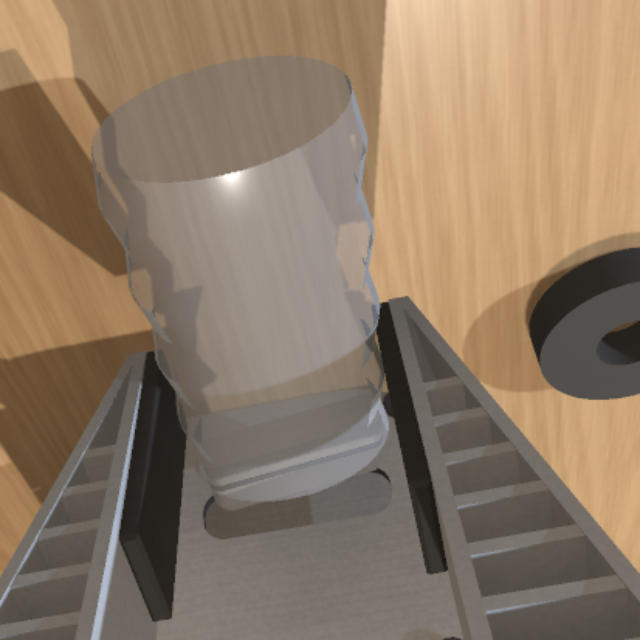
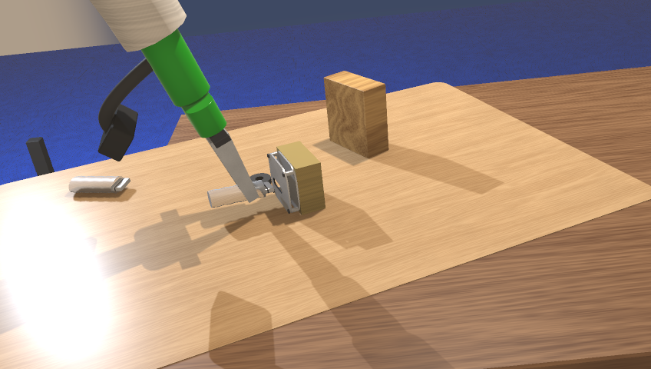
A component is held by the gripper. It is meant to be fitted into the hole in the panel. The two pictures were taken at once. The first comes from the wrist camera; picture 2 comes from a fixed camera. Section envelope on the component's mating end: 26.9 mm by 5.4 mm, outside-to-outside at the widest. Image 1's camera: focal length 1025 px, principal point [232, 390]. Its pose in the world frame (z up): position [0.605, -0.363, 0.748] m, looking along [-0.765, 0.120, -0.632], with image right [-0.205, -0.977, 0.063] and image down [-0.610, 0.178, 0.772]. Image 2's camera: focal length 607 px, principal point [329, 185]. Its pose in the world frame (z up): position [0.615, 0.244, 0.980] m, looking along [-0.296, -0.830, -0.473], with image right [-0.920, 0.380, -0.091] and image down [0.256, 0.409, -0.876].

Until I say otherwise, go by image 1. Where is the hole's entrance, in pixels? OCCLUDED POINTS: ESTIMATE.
[296, 502]
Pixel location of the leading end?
[299, 477]
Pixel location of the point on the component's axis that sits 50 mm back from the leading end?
[251, 256]
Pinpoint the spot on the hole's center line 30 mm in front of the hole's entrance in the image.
[262, 388]
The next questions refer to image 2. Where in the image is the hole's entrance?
[277, 185]
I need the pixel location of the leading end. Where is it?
[271, 186]
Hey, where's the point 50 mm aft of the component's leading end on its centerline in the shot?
[227, 195]
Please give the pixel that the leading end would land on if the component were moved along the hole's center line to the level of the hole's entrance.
[277, 185]
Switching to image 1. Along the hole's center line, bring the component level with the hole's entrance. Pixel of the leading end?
[305, 500]
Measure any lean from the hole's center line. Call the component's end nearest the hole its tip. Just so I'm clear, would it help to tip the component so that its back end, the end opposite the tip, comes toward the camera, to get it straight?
No
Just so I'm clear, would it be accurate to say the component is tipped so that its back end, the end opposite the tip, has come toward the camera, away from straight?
Yes
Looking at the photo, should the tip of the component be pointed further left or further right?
It should be pointed further right.
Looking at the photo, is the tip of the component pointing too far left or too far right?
It's pointing too far left.
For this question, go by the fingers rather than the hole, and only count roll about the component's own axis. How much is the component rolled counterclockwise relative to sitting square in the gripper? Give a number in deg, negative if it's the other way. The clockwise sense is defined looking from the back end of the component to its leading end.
8
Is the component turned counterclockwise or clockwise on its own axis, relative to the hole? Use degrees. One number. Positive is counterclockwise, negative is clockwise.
9
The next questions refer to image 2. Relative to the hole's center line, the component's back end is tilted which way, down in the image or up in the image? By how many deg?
Up, 3 deg
